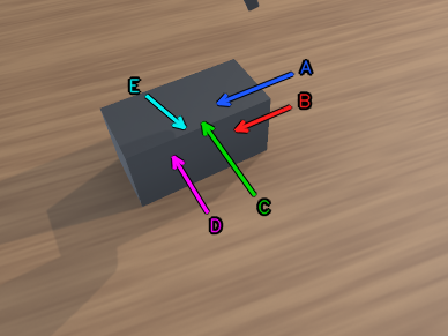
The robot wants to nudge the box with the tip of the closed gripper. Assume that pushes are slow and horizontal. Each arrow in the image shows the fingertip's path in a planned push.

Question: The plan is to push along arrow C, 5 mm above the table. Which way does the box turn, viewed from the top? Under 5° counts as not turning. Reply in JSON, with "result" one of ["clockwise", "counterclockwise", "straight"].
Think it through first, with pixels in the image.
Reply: The push goes from (254, 194) to (203, 123).
In the image, it goes mostly up.
The center of mass is at (189, 130). Projected to the push's height, it's at (192, 148).
The push's line passes right of the center of mass.
Pushing up, right of the center of mass, turns it counterclockwise.
Answer: {"result": "counterclockwise"}
